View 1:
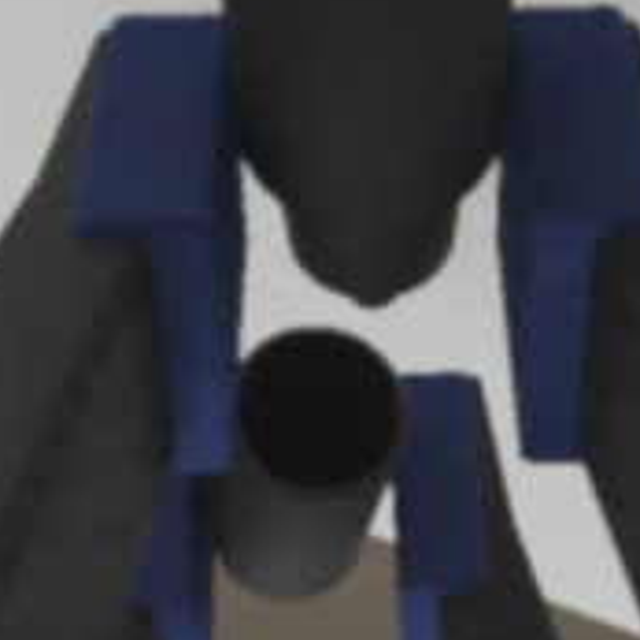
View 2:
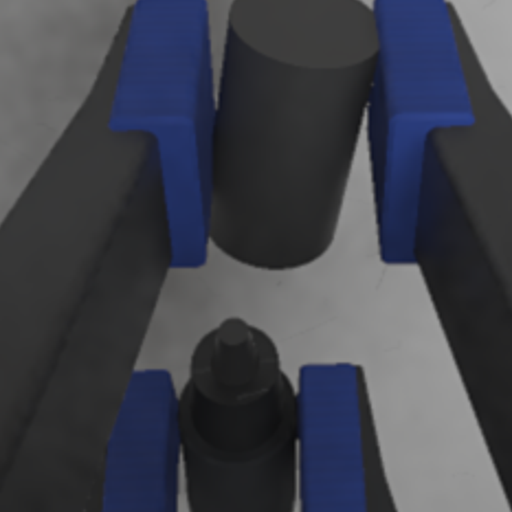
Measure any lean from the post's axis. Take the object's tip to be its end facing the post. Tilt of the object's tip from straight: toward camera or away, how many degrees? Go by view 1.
Toward, 6.1°

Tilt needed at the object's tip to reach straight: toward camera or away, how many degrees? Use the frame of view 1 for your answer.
Away, 6.1°

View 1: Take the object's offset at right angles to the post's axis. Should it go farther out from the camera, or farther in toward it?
Farther in toward the camera, 1.8 mm.

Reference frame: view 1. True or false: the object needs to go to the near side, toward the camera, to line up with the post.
True

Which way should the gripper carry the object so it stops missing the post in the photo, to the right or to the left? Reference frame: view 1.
It should carry it to the right.

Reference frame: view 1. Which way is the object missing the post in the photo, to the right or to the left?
It's missing it to the left.

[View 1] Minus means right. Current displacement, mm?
5.3 mm

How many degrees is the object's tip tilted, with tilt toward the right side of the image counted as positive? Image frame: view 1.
8.1°

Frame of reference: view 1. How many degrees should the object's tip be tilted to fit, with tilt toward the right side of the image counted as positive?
-8.1°
